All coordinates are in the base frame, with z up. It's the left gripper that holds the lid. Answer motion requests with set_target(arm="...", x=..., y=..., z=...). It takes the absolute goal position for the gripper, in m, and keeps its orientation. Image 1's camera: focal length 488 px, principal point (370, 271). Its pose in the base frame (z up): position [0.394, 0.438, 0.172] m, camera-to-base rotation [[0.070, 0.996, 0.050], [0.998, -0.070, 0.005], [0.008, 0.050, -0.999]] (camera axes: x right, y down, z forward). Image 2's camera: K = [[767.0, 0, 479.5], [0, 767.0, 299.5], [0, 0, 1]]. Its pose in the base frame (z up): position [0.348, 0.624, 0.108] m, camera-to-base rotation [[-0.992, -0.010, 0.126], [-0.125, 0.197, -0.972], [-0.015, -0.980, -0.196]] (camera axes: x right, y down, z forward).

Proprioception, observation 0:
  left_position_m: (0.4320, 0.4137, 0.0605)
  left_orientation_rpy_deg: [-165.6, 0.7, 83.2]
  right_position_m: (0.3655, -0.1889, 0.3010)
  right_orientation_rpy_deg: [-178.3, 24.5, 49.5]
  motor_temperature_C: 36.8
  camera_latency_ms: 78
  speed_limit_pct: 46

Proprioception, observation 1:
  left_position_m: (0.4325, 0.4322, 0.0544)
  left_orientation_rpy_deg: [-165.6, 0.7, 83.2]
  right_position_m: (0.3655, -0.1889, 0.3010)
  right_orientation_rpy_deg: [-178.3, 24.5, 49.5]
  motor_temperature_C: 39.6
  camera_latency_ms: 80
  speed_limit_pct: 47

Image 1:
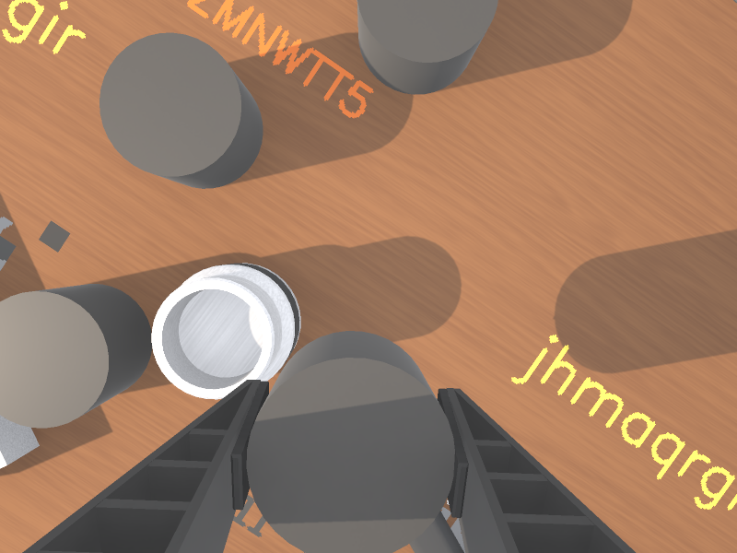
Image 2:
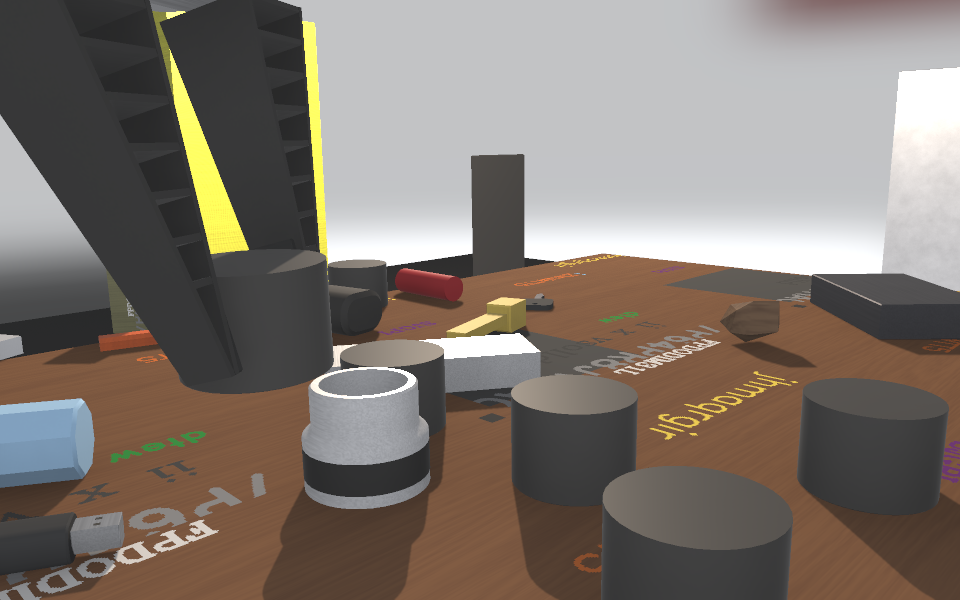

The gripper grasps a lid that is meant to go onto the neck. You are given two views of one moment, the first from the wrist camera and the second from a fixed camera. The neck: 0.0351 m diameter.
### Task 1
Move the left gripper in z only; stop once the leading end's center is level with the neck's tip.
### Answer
set_target(arm="left", x=0.4325, y=0.4322, z=0.0389)
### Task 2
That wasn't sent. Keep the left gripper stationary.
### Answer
set_target(arm="left", x=0.4325, y=0.4322, z=0.0544)
